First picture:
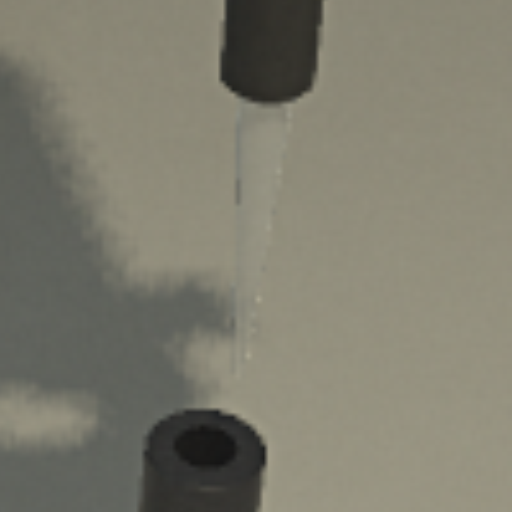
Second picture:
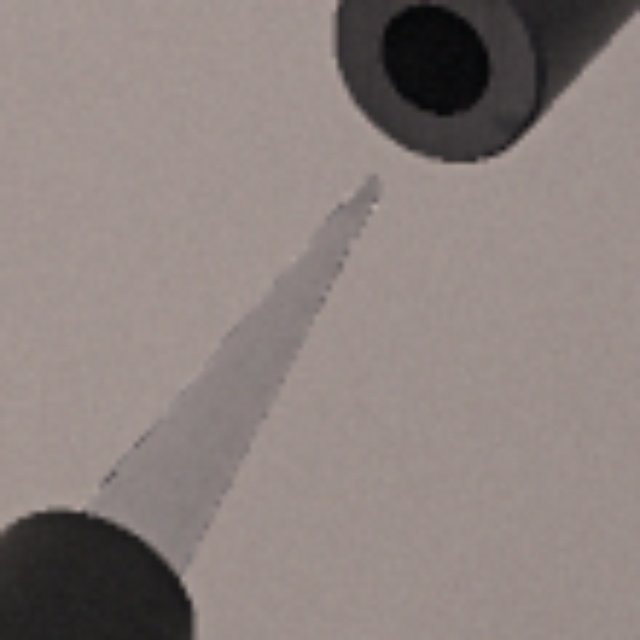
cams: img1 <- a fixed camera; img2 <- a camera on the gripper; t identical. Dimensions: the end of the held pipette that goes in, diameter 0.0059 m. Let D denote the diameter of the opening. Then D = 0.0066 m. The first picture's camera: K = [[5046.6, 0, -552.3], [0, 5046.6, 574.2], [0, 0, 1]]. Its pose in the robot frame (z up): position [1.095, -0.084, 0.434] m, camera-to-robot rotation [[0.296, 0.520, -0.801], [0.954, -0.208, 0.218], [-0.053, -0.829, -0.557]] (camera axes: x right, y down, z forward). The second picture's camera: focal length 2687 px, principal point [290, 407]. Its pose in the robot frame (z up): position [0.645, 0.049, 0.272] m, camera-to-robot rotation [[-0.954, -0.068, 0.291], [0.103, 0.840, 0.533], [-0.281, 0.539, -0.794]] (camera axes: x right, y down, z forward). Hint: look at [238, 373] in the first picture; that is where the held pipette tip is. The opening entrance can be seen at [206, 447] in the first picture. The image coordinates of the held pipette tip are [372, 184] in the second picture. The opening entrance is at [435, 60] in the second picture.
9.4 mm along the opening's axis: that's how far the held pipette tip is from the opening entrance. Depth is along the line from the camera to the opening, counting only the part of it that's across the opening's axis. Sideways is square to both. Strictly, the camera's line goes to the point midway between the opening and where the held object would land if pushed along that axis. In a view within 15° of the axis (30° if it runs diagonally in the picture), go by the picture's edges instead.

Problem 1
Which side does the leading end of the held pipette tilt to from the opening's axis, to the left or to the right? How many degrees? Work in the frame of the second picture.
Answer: Left, 6.0 deg
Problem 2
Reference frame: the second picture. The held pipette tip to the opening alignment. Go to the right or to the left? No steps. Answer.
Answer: Left
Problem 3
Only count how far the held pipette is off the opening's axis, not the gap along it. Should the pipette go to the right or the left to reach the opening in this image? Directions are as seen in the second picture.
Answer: The left
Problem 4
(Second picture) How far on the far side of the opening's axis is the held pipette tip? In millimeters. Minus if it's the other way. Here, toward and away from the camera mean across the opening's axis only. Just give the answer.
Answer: 1.9
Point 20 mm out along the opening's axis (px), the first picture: [222, 305]
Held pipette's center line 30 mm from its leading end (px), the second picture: [152, 511]
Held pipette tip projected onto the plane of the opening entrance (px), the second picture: [444, 110]
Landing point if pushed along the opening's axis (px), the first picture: [230, 438]
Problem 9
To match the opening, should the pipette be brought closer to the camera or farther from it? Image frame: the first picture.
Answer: Closer
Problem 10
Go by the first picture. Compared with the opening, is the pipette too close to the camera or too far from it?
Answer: Too far
